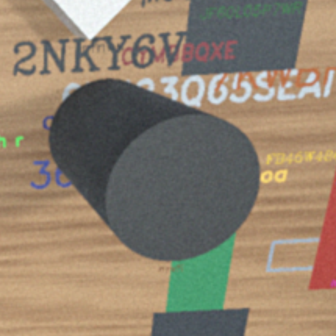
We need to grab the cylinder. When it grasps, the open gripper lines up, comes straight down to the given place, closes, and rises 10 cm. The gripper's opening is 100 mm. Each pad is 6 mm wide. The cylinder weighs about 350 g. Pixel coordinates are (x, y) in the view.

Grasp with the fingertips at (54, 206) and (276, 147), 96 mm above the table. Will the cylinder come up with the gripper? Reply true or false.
true
